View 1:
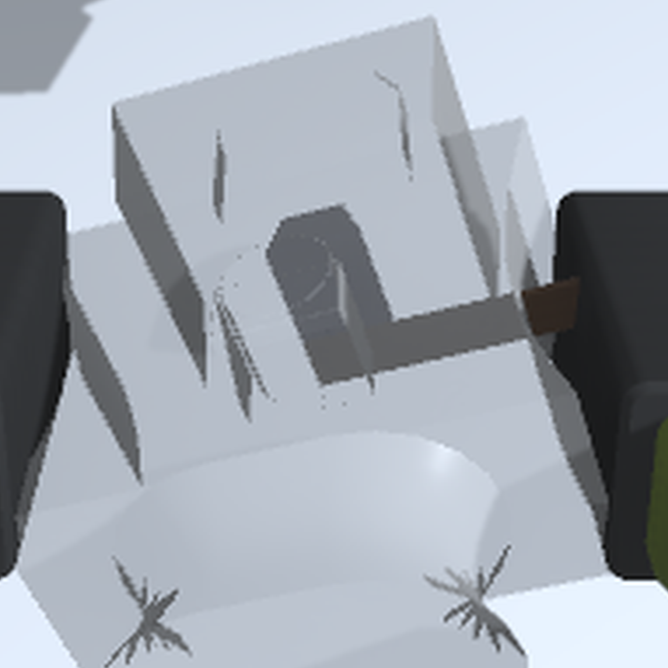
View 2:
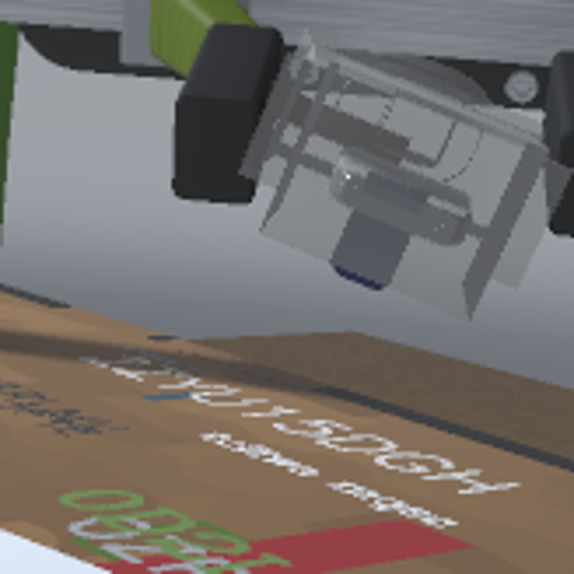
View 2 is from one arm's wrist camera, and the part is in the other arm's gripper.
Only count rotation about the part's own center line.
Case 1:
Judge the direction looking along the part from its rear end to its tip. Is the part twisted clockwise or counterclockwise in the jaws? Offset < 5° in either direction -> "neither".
Counterclockwise
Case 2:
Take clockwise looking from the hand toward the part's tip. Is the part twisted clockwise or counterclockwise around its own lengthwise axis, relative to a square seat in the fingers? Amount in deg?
17.5° counterclockwise
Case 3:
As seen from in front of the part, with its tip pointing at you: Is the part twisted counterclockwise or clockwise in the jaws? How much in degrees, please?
17.5° clockwise
